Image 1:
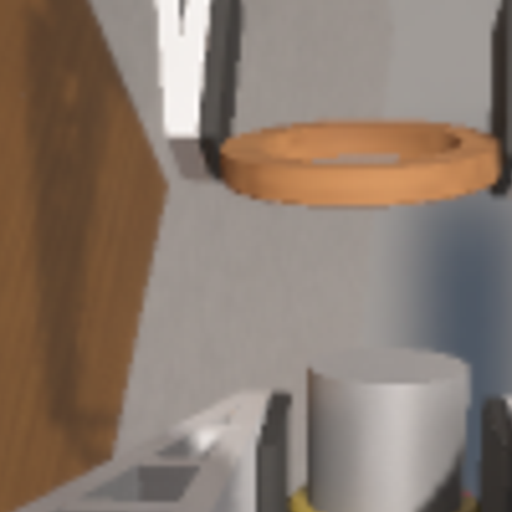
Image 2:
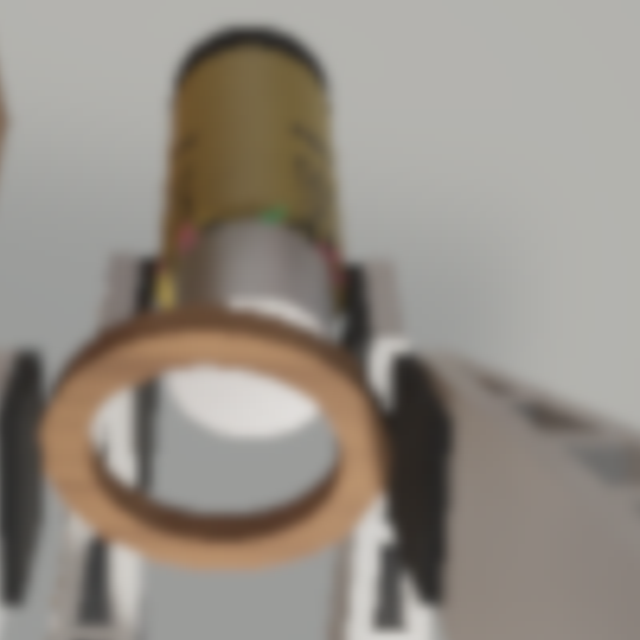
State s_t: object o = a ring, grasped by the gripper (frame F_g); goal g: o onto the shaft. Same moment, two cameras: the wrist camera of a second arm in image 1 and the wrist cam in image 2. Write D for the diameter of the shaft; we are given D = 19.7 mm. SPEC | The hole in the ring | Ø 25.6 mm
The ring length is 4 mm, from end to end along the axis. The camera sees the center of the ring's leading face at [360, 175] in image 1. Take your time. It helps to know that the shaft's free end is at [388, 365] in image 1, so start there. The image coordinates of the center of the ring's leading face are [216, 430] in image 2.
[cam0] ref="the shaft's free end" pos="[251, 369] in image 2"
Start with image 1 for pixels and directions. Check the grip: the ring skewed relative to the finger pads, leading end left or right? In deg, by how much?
Can't tell exactly from this view: somewhere between 17.0 deg left and 18.0 deg right. I'd look again from closer, or from another side.
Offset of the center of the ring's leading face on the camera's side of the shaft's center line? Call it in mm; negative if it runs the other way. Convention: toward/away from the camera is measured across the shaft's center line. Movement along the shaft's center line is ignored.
-8.7
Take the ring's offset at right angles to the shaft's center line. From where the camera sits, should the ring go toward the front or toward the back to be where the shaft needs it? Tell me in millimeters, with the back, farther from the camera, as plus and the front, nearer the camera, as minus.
-8.7 mm
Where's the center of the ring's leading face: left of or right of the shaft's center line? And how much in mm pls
Left, 4.0 mm
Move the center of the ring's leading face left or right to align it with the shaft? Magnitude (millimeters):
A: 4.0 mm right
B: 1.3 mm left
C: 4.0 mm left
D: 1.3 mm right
A
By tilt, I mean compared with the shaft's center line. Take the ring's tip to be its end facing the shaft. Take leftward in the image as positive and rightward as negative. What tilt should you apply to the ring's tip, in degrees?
2.2°
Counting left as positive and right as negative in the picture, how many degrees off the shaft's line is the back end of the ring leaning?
2.2°
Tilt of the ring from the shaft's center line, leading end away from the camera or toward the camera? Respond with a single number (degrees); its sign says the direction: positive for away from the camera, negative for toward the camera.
7.7
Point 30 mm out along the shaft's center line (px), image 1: [394, 117]
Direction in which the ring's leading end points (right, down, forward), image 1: [0.02, 0.94, 0.35]
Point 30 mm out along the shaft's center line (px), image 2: [252, 545]
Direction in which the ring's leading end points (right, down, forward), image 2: [0.06, -0.67, 0.74]
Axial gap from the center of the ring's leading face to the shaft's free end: 22.3 mm
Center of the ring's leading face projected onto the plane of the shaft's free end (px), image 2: [220, 306]
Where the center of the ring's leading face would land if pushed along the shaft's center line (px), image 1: [356, 349]
